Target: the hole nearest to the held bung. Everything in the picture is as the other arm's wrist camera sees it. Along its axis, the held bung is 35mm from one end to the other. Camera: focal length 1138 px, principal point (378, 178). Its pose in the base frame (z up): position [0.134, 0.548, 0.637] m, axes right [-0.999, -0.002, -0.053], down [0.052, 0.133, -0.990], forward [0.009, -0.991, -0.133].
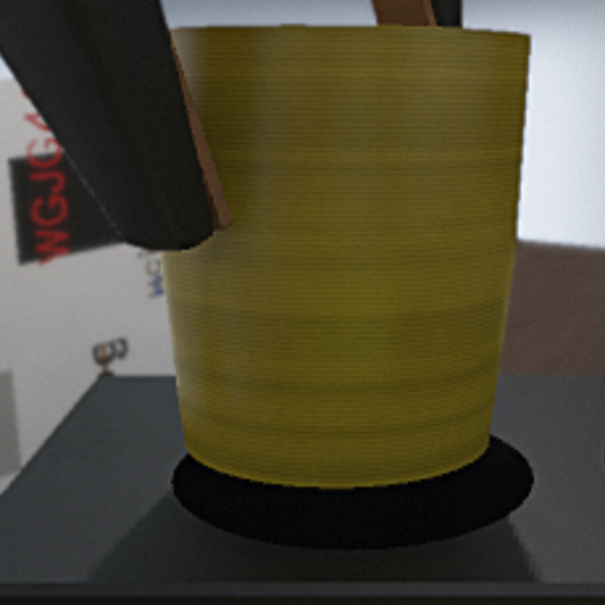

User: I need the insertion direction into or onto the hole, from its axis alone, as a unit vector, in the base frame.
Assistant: [0.05, 0.01, -1.00]

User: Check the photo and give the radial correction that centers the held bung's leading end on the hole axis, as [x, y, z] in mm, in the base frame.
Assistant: [-1.4, -0.3, -0.1]

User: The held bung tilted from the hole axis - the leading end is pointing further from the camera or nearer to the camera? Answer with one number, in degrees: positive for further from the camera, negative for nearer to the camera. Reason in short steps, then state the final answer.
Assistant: If it were straight, the held bung would be seen about 70° from end-on
It's seen about 73° from end-on
Its tail end leans 73 - 70 = 3° further from the camera, so its leading end points nearer to the camera
Answer: -3

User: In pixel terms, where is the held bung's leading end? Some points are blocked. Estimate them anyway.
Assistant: (337, 434)

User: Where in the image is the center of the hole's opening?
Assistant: (353, 469)

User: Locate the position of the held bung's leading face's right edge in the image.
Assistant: (487, 434)

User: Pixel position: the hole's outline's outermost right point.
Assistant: (531, 467)

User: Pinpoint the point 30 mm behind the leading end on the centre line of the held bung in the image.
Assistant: (339, 92)

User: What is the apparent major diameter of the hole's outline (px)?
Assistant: 362 px

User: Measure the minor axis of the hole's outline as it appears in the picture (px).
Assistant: 139 px

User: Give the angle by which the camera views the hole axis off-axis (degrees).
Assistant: 68 degrees

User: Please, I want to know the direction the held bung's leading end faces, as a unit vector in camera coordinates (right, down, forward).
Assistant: [-0.01, 1.00, 0.08]

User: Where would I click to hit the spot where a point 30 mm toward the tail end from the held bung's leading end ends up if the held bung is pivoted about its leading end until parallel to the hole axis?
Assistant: (335, 93)

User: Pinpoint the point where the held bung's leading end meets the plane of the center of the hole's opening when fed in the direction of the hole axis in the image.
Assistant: (337, 471)

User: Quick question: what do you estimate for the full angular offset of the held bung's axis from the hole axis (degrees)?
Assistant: 3 degrees
